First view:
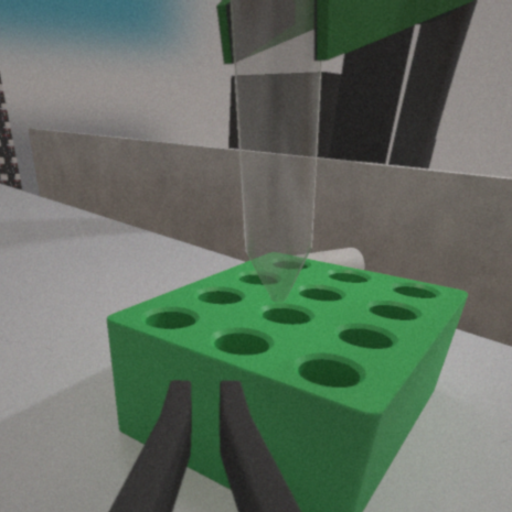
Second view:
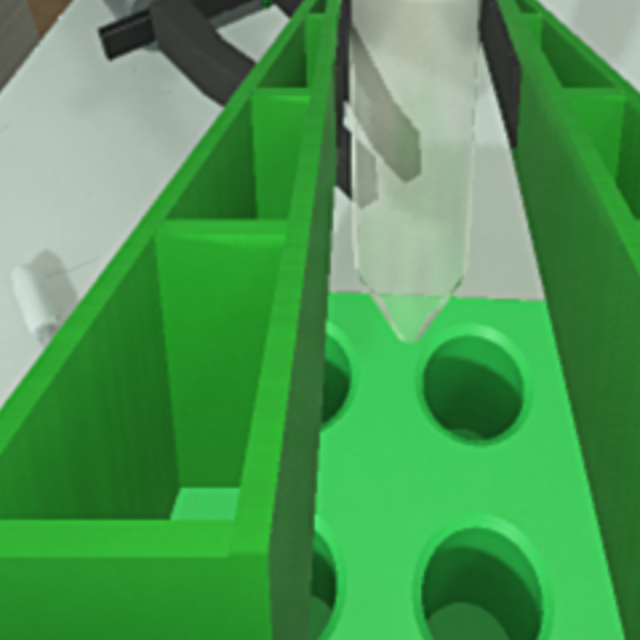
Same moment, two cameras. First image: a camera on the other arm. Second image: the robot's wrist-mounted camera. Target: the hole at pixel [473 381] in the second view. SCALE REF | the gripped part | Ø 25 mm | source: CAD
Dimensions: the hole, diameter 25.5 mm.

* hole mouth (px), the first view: (241, 340)
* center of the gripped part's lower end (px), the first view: (278, 298)
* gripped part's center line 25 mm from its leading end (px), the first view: (278, 239)
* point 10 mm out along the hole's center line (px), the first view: (243, 320)
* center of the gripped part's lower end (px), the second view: (409, 331)
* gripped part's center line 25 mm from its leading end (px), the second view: (411, 250)
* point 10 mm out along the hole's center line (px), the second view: (476, 363)
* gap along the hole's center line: 24.0 mm
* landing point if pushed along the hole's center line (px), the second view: (407, 378)
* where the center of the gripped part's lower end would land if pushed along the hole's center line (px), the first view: (272, 350)
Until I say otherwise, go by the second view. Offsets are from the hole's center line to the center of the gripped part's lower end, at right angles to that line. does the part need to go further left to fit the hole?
no
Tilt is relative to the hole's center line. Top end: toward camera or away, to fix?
toward
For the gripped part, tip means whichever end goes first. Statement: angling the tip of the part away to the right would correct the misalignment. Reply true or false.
false
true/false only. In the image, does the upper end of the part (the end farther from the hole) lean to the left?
true
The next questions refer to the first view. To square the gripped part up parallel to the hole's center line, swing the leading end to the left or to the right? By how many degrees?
6 degrees left
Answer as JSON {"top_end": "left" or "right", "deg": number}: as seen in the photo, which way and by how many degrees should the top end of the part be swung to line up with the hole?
{"top_end": "right", "deg": 6}
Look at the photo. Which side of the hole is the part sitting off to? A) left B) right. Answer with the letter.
B
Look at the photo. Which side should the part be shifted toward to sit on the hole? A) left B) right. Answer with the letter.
A
